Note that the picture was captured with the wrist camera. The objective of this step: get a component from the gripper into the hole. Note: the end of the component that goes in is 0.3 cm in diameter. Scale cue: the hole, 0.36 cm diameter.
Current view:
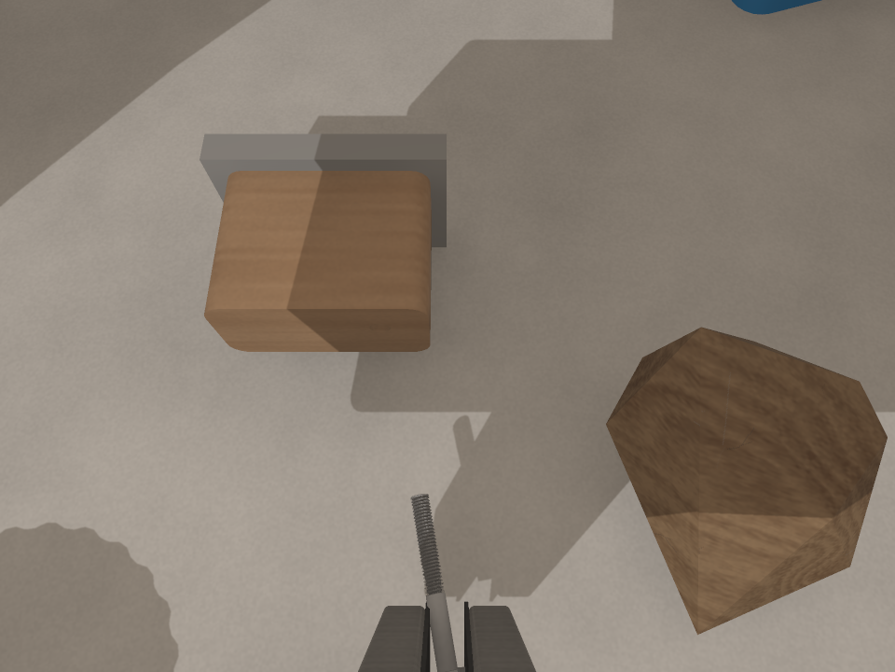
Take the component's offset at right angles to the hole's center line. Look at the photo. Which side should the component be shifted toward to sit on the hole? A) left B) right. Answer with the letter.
A
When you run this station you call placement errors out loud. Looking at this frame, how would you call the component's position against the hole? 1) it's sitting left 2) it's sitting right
2
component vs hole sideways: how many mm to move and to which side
7.4 mm, left
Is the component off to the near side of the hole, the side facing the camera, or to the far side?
far
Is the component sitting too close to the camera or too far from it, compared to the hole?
Too far
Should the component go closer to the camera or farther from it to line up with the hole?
Closer
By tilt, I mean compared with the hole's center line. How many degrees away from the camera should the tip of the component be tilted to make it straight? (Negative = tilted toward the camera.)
-2.6°
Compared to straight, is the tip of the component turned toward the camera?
No
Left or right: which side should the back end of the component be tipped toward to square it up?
Left
